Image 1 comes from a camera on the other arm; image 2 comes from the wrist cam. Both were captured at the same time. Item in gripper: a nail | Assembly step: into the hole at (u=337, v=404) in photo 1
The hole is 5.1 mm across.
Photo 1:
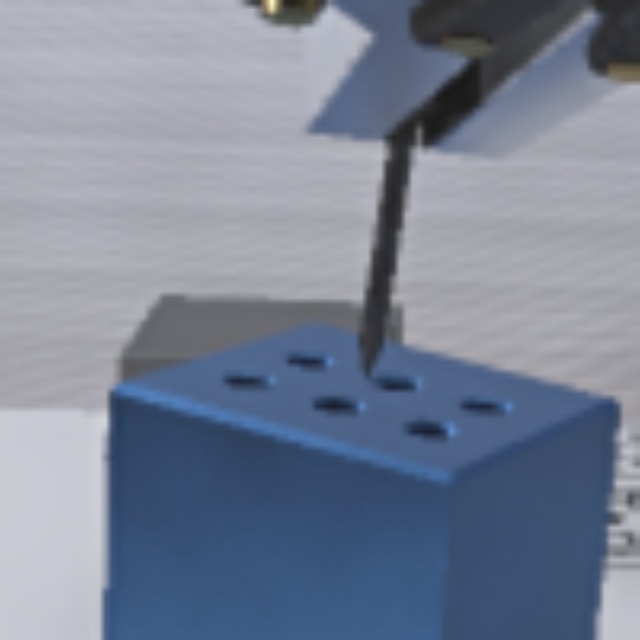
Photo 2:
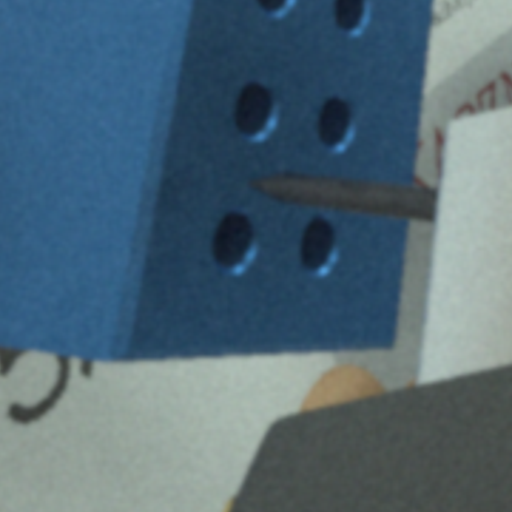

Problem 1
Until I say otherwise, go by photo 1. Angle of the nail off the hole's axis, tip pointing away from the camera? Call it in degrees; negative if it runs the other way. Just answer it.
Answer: -3
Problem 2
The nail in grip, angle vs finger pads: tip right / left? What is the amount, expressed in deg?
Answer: 0°
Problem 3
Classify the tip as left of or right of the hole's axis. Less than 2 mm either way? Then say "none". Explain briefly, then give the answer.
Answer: Tip at (366, 379), hole at (337, 404)
Gap along the axis ≈ 5.7 mm
Pushed straight in, it lands at (362, 429)
Its miss has a component of 27.2 px right
Scale that way ≈ 9.39 px/mm
Offset = 27.2 / 9.39 = 2.9 mm
Final answer: Right
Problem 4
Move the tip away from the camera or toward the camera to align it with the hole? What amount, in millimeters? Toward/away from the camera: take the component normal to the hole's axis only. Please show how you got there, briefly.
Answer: Photo 1: tip at (366, 379), hole at (337, 404)
Photo 2: tip at (248, 182), hole at (256, 109)
Let g be the gap along the axis, d the offset away from photo 1's camera, and s the offset to the right in photo 1
s ≈ 2.9 mm
In photo 1 it looks 2.9 mm out along the axis: 0.95 g + 0.3 d = 2.9
In photo 2 it looks 6.3 mm across the axis (down is positive): -0.45 d + 0.89 s = 6.3
Solving: g = 5.7 mm, d = -8.3 mm
Final answer: Away, 8.3 mm
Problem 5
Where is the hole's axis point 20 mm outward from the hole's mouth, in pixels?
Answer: (347, 226)
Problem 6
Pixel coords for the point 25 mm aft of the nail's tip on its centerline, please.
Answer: (401, 146)
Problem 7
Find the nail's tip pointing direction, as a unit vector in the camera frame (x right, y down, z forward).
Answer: [-0.20, 0.93, 0.29]
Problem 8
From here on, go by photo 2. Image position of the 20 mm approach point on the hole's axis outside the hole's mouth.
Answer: (421, 112)
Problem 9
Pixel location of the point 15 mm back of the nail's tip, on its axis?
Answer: (386, 199)
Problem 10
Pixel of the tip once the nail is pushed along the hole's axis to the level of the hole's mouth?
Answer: (203, 180)
